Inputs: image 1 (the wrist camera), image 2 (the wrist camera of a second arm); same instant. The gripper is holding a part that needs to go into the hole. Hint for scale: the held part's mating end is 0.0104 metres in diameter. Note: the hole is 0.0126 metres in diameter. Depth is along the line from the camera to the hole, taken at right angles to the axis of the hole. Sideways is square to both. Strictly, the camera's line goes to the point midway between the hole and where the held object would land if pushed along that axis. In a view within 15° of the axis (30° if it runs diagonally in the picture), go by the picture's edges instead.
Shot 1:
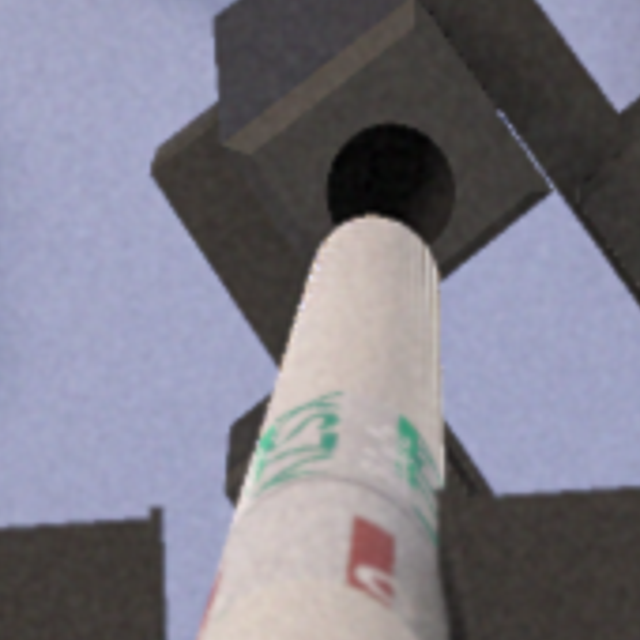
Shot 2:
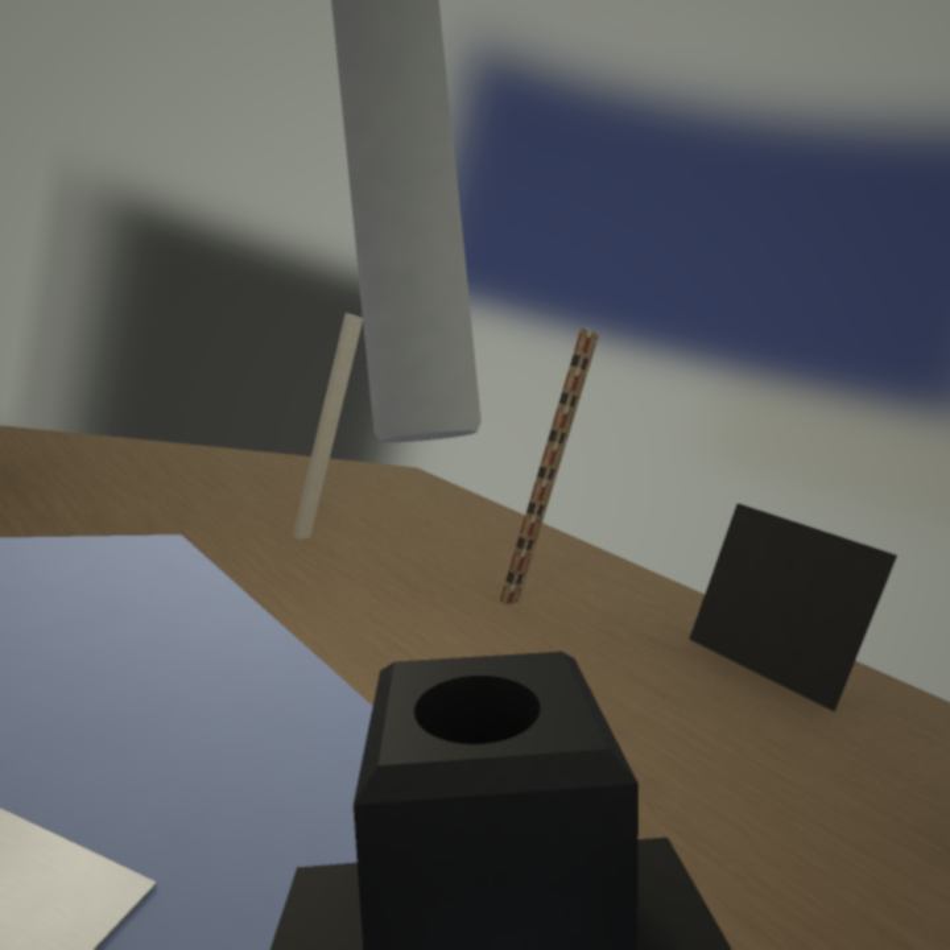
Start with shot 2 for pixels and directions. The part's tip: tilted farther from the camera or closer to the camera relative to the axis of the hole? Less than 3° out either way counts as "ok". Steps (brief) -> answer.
If it were straight, the part would be seen about 85° from end-on
It's seen about 94° from end-on
Its back end leans 94 - 85 = 9° farther from the camera, so its tip points closer to the camera
So: Closer
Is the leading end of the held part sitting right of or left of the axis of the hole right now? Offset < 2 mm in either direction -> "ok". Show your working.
Tip at (429, 436), hole at (477, 706)
Gap along the axis ≈ 26.8 mm
Pushed straight in, it lands at (440, 694)
Its miss has a component of 35.8 px left
Scale that way ≈ 9.85 px/mm
Offset = 35.8 / 9.85 = 3.6 mm
So: Left
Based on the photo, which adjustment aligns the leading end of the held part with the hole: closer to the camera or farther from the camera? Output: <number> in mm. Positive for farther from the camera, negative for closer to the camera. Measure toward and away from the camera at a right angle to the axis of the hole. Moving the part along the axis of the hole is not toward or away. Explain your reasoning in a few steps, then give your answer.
Shot 2: tip at (429, 436), hole at (477, 706)
Shot 1: tip at (374, 284), hole at (390, 191)
Let g be the gap along the axis, d the offset away from shot 2's camera, and s the offset to the right in shot 2
s ≈ -3.6 mm
In shot 2 it looks 24.4 mm out along the axis: 0.86 g + 0.5 d + 0.02 s = 24.4
In shot 1 it looks 5.7 mm out along the axis: 0.28 g - 0.94 d - 0.19 s = 5.7
Solving: g = 26.9 mm, d = 2.7 mm
So: -2.7
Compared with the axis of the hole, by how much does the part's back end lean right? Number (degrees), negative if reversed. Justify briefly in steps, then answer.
Tip at (429, 436)
30 mm back along its center line: (398, 129)
If it were straight, that would be at (414, 100)
The difference has a component of 19.3 px left
At about 10.78 px/mm, that's 19.3 / 10.78 = 1.8 mm
Its back end leans asin(1.8 / 30) = 3° that way, so its tip points right
So: -3
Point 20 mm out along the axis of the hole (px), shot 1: (418, 257)
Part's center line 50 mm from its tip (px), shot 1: (344, 509)
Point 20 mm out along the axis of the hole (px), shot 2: (470, 509)
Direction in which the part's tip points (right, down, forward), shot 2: [0.10, 0.99, -0.01]
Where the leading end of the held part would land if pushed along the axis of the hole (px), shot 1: (344, 191)
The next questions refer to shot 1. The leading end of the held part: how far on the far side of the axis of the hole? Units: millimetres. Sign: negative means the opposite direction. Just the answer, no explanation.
-1.6
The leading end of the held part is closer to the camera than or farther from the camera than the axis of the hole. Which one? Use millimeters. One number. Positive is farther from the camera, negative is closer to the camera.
-1.6
